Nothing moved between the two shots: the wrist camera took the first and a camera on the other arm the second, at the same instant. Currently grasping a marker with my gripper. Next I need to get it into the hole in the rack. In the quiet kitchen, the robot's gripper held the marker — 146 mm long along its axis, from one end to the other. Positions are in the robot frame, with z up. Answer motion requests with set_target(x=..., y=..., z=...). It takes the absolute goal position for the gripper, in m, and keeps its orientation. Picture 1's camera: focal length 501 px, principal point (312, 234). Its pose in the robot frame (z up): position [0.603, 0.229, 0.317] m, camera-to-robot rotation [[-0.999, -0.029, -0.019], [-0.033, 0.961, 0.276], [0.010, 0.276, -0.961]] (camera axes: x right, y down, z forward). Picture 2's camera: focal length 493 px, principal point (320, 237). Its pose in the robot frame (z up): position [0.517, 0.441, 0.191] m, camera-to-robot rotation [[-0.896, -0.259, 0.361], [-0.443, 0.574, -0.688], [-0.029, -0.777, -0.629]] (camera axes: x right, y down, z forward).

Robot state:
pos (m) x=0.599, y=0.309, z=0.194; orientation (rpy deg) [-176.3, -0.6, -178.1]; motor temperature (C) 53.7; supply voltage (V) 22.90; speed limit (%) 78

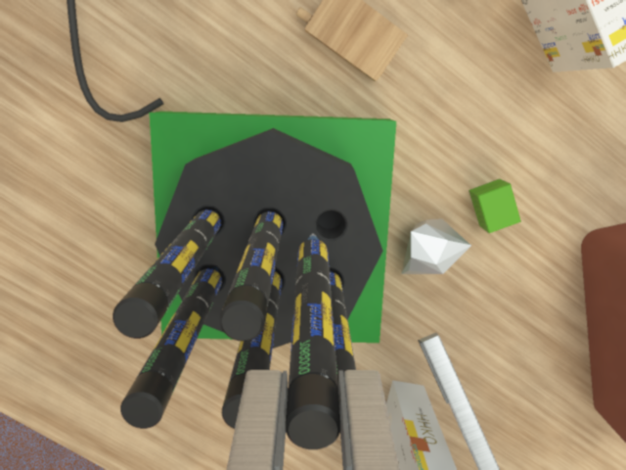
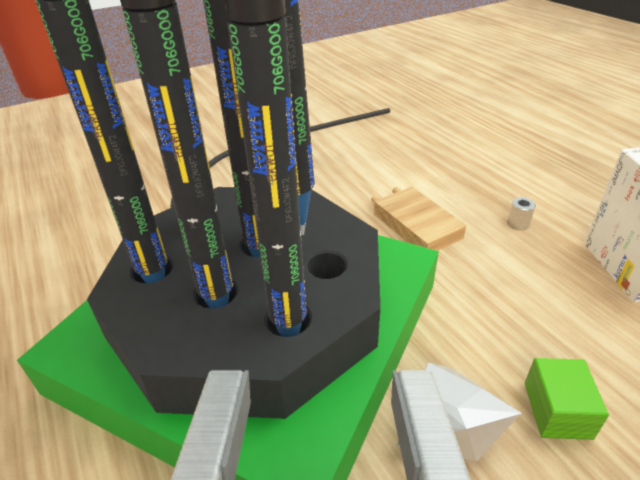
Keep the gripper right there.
set_target(x=0.599, y=0.309, z=0.194)
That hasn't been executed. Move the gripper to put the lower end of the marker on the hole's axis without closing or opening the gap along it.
set_target(x=0.589, y=0.307, z=0.194)
